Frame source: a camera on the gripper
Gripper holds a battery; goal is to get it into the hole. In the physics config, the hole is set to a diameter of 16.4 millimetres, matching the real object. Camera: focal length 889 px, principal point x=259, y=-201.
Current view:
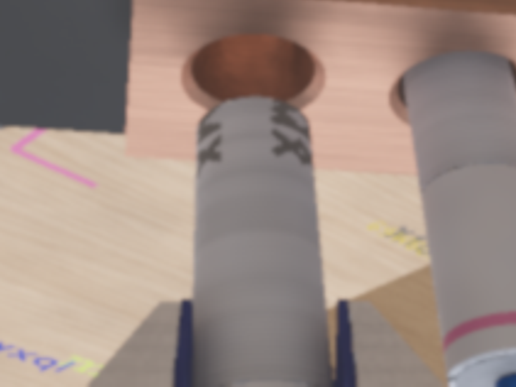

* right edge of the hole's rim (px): x=316, y=79
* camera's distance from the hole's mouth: 12.1 cm
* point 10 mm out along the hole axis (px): x=252, y=150
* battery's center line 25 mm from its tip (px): x=260, y=348
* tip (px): x=253, y=128
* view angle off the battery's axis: 58.2°
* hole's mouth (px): x=253, y=79
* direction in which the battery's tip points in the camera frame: [-0.04, -0.61, 0.79]
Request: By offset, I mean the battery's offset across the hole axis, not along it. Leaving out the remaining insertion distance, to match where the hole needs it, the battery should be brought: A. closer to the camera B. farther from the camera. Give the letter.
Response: A
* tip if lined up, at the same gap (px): x=252, y=123
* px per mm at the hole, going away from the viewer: 4.6
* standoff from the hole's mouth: 6 mm
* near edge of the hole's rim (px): x=253, y=40
